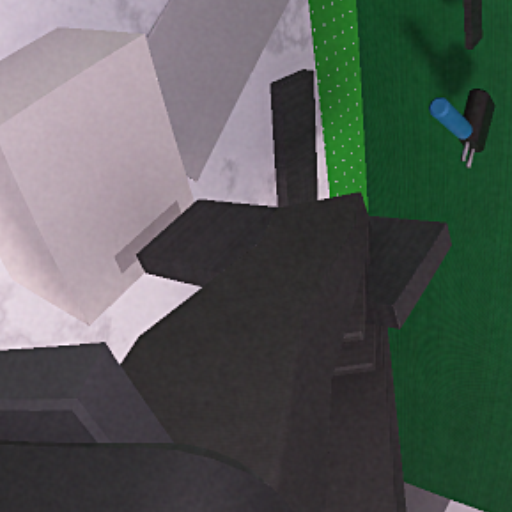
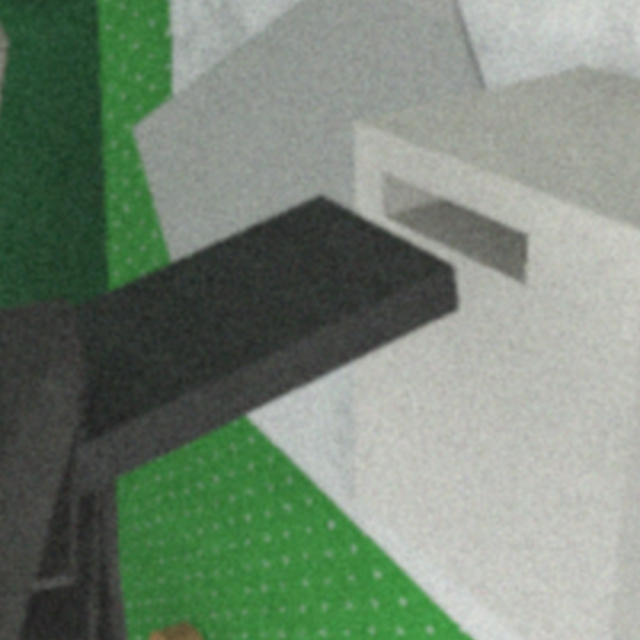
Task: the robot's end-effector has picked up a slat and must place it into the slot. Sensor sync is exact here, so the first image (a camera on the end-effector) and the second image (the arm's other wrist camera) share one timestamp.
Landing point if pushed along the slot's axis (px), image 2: [438, 232]
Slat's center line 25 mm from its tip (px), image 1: [238, 245]
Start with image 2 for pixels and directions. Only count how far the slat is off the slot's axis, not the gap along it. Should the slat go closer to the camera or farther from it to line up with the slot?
Closer
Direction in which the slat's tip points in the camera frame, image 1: [-0.82, -0.03, 0.57]
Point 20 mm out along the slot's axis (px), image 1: [202, 256]
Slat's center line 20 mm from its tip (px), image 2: [249, 312]
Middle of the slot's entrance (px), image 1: [149, 236]
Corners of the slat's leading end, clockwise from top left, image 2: [322, 193], [455, 264], [461, 309], [329, 232]
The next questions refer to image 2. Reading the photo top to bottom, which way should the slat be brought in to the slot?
Toward the top
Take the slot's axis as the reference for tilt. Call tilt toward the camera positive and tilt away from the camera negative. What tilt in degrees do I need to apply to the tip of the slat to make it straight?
-5°
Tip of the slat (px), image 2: [386, 247]
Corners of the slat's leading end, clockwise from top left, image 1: [135, 254], [197, 198], [205, 216], [144, 273]
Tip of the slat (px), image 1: [171, 234]
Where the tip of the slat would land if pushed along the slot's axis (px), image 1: [152, 227]
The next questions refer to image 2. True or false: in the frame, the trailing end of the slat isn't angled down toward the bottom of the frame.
False
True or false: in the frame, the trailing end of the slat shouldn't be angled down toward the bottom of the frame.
True
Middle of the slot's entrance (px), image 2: [449, 224]
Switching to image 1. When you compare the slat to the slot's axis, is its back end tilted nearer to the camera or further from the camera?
Nearer
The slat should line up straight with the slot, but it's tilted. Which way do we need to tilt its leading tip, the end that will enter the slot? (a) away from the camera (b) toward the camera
b
